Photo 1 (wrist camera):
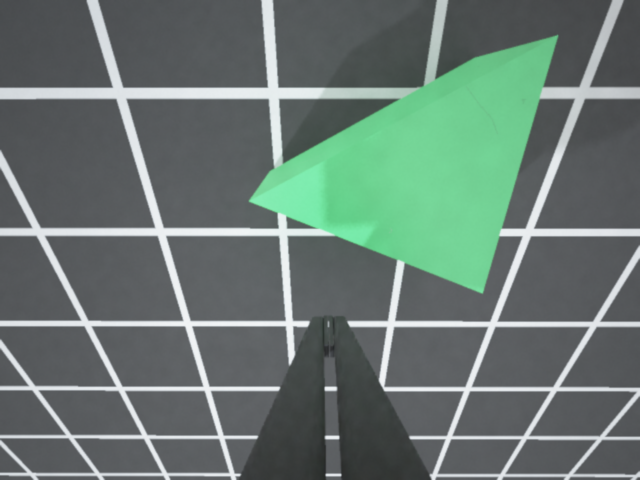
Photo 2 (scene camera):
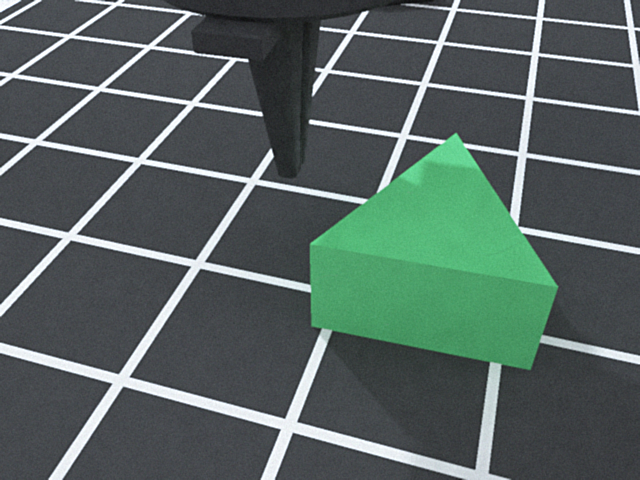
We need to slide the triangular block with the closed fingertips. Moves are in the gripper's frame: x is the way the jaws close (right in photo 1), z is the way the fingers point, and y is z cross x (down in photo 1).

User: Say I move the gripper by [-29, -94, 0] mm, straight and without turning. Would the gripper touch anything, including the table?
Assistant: Yes.

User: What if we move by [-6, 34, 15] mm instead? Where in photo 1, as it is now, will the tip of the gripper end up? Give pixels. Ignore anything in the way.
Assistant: [316, 352]
